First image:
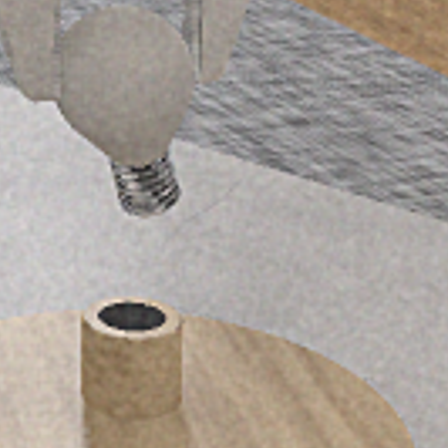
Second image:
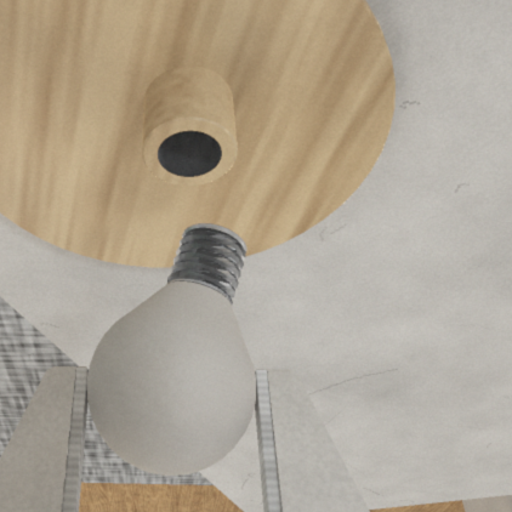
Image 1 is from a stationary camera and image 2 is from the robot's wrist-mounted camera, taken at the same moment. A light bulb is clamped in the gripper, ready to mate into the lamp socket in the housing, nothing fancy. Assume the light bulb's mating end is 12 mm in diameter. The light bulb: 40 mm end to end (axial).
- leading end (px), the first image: (150, 199)
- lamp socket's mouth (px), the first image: (132, 316)
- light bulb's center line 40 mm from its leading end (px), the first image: (108, 17)
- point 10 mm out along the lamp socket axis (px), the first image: (132, 266)
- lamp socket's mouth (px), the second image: (189, 154)
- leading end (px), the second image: (215, 240)
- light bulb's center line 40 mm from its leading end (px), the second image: (146, 466)
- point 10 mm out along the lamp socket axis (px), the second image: (190, 191)
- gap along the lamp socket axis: 22.6 mm
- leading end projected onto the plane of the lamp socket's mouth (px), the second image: (210, 151)
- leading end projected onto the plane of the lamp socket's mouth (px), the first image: (149, 311)
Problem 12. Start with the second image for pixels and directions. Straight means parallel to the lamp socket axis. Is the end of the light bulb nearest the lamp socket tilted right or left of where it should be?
right
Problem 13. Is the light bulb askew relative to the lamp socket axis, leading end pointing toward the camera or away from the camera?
toward
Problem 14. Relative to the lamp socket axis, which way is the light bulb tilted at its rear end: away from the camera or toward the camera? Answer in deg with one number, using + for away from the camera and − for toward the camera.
+7
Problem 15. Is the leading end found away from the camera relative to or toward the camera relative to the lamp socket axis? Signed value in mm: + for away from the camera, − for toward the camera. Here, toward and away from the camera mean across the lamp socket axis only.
-0.6
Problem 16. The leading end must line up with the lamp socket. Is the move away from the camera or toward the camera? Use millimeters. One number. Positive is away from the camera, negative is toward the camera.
+0.6
